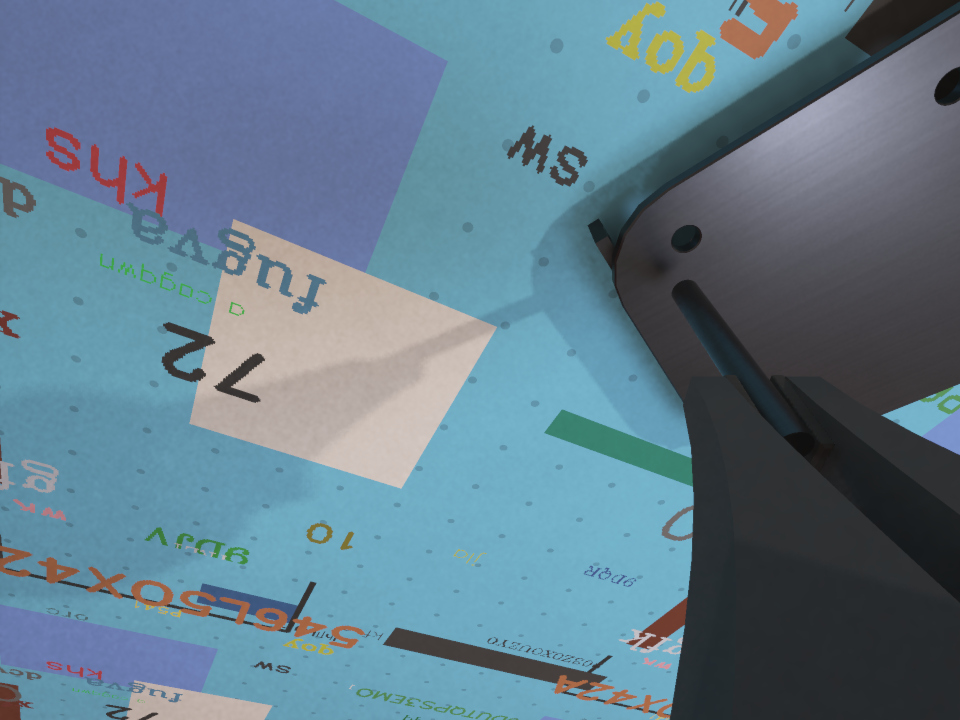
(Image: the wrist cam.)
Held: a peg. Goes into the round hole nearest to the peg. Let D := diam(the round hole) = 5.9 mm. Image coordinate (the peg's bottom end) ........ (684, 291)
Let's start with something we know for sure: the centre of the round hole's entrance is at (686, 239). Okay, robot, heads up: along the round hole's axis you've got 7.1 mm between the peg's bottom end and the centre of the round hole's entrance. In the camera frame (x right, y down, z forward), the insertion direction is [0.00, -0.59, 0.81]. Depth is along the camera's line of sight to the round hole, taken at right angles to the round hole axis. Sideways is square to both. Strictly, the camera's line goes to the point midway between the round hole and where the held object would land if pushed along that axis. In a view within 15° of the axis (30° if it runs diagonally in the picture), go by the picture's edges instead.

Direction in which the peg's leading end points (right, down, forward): [0.00, -0.56, 0.83]
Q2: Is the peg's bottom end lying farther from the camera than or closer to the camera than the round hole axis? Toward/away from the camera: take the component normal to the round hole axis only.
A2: Farther
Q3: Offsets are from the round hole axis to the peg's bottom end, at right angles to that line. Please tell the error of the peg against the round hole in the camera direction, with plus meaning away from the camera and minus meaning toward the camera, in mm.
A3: +6.2 mm
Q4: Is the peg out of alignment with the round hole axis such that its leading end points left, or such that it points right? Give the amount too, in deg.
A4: Left, 1°
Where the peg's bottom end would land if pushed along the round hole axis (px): (674, 275)
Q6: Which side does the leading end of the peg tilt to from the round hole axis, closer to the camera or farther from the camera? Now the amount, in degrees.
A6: Farther, 2°
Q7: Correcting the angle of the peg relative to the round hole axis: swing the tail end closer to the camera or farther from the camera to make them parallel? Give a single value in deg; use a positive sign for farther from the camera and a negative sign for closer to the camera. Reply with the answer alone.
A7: +2
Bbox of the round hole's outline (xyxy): [672, 226, 700, 251]
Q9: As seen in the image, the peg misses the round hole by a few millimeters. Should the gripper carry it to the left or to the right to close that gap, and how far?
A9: To the right, 6.1 mm
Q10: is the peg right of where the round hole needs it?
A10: no
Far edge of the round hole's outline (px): (692, 248)
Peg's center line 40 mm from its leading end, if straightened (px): (767, 421)
